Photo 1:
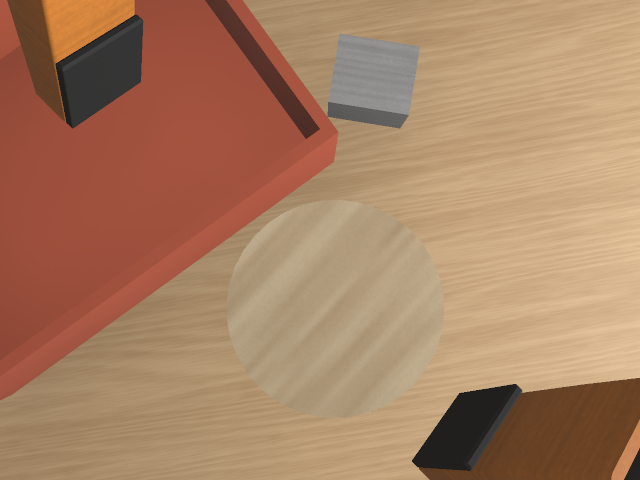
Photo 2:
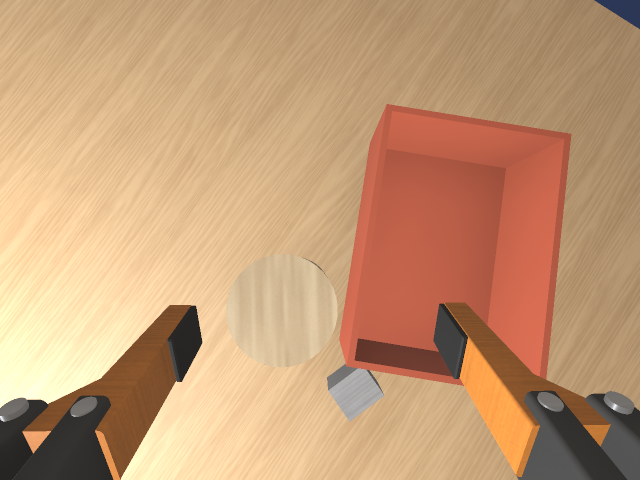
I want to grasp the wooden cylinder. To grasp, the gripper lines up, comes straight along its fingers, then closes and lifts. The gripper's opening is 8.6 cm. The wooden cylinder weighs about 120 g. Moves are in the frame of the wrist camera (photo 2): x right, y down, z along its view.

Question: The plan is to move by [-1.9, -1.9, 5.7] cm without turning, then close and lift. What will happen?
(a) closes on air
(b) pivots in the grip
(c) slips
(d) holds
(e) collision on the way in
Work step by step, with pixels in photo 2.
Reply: Open fingertips: [208, 261] and [362, 260]
Their height above the table: 7.0 cm
Way in: clear.
The fingers overlap it by 2.6 cm from their tips.
Width at the pads: 5.0 cm
Once gripped, the pads press on it about 20° from head-on.
Weight: about 120 g
Center of mass: [290, 298]
The pads can hold that.
Answer: d

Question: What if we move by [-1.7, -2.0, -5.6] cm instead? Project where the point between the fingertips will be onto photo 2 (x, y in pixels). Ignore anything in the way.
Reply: [218, 296]

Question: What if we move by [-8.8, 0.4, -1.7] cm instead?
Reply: [31, 350]

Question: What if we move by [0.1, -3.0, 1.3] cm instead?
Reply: [320, 241]

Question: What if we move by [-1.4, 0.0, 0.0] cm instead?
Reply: [280, 323]
